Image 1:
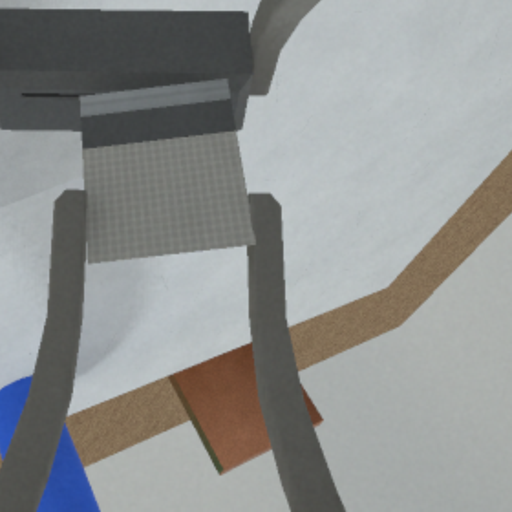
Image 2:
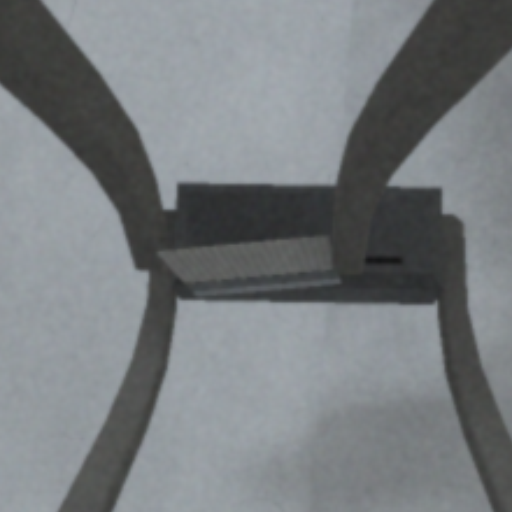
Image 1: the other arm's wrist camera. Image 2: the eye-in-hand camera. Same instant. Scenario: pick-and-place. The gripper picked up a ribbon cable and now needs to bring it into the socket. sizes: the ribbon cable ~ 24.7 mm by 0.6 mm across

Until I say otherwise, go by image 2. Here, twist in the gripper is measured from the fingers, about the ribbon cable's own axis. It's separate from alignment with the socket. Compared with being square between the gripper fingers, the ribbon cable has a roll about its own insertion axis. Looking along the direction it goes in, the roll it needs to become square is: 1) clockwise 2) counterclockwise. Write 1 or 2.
1
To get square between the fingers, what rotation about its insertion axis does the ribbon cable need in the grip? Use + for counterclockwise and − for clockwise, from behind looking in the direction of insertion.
-5°
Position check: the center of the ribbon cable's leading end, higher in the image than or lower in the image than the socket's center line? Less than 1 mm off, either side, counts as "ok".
Lower
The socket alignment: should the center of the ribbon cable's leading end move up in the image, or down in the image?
Up
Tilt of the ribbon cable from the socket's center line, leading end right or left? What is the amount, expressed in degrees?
6° right
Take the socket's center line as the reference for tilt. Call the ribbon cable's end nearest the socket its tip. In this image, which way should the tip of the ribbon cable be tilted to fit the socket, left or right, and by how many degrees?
Left, 6 degrees
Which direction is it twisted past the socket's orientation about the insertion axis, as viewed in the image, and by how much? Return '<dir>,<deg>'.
counterclockwise,5
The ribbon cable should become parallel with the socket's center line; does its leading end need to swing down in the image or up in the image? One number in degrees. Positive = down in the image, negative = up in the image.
0
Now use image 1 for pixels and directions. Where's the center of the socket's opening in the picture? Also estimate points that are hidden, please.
x=94, y=97
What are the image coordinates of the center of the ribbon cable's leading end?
x=153, y=88
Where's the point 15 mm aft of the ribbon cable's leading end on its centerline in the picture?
x=162, y=168
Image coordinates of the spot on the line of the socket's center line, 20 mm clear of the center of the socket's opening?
x=87, y=202
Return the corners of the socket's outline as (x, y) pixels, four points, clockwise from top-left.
x=21, y=94, x=167, y=96, x=167, y=99, x=22, y=97
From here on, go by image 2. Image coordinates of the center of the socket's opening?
x=328, y=259
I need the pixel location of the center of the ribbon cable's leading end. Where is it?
x=268, y=288
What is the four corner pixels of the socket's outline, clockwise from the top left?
x=255, y=254, x=402, y=257, x=402, y=264, x=255, y=261
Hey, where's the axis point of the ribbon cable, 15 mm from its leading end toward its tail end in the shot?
x=256, y=267
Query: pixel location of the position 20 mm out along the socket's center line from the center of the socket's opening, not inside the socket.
x=333, y=228
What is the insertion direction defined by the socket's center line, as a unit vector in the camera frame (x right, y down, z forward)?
[-0.01, 0.25, 0.97]
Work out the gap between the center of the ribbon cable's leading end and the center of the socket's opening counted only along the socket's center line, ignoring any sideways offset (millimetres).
1.8
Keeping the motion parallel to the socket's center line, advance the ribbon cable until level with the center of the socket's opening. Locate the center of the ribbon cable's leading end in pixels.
x=268, y=290
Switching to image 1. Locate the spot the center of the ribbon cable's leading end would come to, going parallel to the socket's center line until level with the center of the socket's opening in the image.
x=153, y=79
